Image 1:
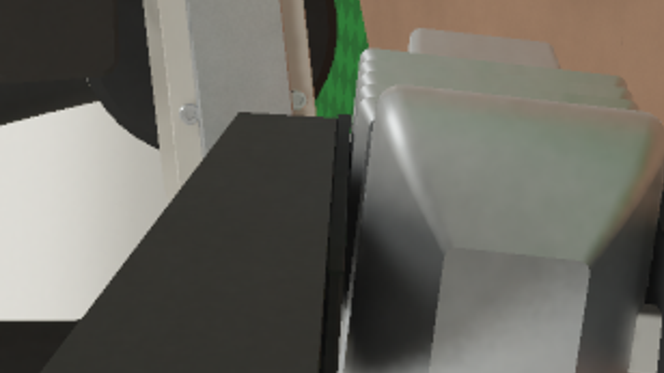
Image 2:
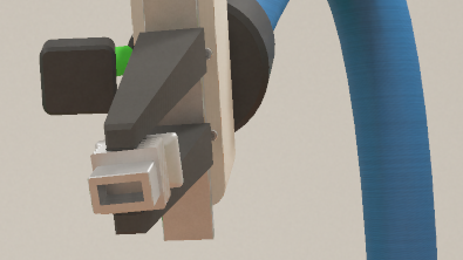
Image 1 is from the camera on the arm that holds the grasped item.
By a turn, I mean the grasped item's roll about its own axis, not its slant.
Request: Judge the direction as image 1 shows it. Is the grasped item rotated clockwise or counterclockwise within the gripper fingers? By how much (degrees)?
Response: 3° clockwise

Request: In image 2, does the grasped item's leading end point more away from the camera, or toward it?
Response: toward

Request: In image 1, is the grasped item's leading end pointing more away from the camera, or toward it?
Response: away
